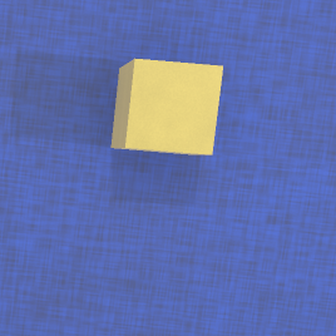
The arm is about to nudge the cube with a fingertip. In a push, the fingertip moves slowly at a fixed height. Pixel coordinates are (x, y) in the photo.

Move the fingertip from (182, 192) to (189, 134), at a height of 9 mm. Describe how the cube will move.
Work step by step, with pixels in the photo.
In the photo, it goes mostly up.
The center of mass is at (163, 109). Projected to the push's height, it's at (158, 110).
The push's line passes right of the center of mass.
Pushing up, right of the center of mass, turns it counterclockwise.
Answer: It slides, and turns counterclockwise by about 15° (seen from above).
